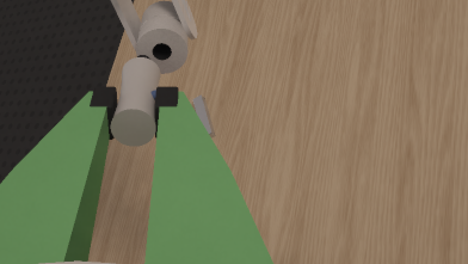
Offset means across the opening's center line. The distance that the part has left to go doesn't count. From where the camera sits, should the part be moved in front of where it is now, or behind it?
in front
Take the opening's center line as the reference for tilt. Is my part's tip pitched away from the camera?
Yes.
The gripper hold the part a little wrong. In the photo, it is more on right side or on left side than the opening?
Left side
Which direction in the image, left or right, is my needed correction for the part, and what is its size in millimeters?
Right, 7.2 mm
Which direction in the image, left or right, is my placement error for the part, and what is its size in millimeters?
Left, 7.2 mm
